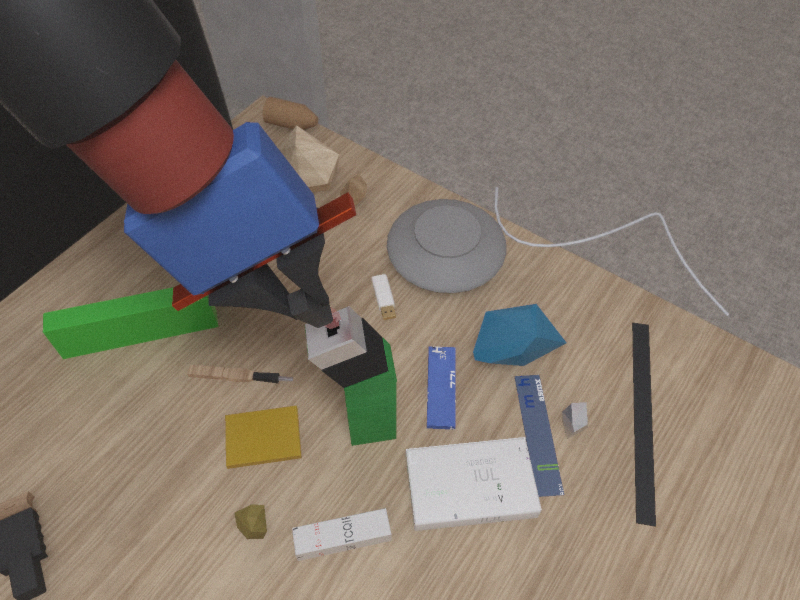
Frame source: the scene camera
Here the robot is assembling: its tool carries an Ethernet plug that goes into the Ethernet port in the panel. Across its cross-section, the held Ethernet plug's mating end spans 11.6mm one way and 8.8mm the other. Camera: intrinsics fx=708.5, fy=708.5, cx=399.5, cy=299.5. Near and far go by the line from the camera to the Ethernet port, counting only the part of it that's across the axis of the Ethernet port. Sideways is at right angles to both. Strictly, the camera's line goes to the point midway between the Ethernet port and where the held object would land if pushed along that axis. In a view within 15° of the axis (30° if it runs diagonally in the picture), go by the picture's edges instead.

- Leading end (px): [333, 319]
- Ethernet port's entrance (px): [331, 328]
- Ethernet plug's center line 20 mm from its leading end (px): [318, 312]
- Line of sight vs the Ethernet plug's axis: 29 degrees
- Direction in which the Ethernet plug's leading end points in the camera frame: [0.35, 0.24, 0.91]
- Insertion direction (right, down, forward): [0.41, 0.46, 0.78]
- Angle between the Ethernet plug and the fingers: 25 degrees
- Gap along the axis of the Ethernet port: 9.1 mm
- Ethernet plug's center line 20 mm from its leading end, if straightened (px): [317, 305]
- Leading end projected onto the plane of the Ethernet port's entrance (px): [339, 325]
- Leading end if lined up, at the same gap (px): [324, 321]

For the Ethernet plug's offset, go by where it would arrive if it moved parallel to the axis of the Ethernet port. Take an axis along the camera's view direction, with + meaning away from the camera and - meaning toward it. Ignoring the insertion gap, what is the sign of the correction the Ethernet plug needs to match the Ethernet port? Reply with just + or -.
+

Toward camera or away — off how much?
3.6 mm toward the camera.

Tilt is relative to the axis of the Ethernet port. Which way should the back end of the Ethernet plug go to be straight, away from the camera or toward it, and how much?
Away from the camera, 13 degrees.

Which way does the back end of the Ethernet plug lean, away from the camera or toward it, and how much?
Toward the camera, 13 degrees.

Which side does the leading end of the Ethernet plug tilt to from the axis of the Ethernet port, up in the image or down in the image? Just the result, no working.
Up

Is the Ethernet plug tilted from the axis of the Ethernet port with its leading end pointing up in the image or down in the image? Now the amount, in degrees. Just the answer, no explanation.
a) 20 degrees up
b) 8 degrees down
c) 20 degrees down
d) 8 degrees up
d
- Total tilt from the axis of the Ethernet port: 15 degrees
